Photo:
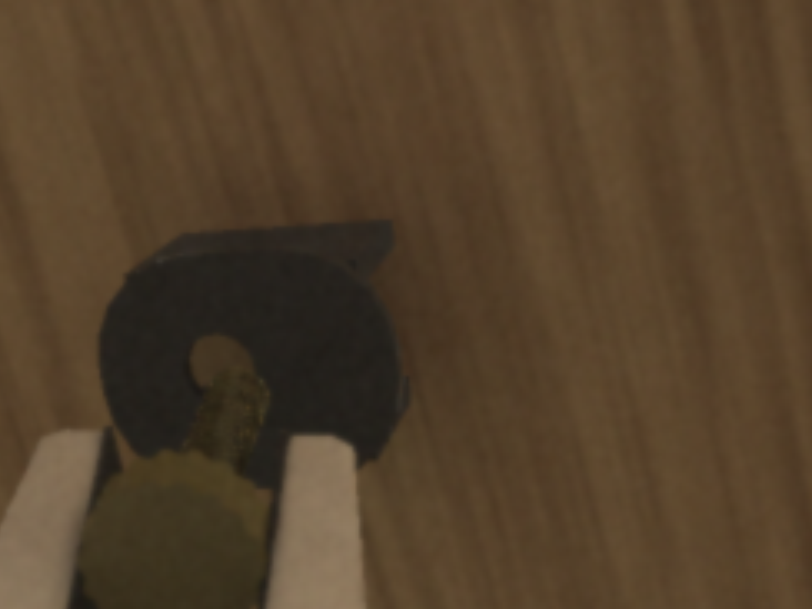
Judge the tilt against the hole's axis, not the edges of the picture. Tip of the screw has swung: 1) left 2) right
1
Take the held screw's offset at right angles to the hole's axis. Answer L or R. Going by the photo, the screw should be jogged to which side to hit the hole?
L
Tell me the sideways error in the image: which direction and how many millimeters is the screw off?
Right, 3.8 mm
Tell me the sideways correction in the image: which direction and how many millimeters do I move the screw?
Left, 3.8 mm
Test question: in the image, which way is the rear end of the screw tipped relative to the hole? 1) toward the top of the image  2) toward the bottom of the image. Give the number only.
2
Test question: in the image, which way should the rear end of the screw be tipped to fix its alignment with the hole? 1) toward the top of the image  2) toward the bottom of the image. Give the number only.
1
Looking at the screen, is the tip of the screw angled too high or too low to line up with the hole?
Too high
